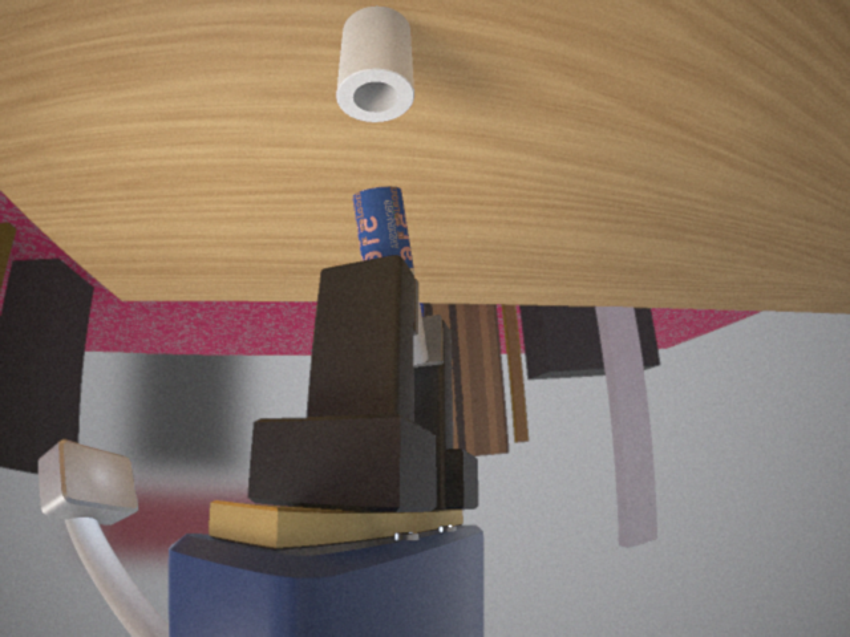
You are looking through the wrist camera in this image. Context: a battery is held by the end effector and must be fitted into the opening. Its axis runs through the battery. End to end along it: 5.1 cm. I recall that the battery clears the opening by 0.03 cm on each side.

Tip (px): (376, 192)
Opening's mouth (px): (375, 97)
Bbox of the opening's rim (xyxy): [352, 81, 398, 112]
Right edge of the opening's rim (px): (398, 97)
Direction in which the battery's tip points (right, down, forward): [-0.16, -0.98, -0.08]
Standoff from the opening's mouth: 37.4 mm
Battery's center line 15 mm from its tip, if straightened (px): (377, 238)
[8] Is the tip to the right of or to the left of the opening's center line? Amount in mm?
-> Right, 0.5 mm
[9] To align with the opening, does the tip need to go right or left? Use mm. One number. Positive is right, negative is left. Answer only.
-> -0.5
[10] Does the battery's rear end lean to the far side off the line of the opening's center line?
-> Yes
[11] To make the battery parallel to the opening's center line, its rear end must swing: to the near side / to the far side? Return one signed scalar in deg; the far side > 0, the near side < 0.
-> -20
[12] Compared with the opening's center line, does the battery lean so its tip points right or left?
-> Left
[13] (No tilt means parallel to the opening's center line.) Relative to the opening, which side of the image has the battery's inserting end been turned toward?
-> Left
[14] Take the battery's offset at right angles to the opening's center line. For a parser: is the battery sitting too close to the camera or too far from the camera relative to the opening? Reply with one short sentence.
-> It is too far from the camera.
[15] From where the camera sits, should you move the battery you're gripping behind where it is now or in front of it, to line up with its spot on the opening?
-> In front
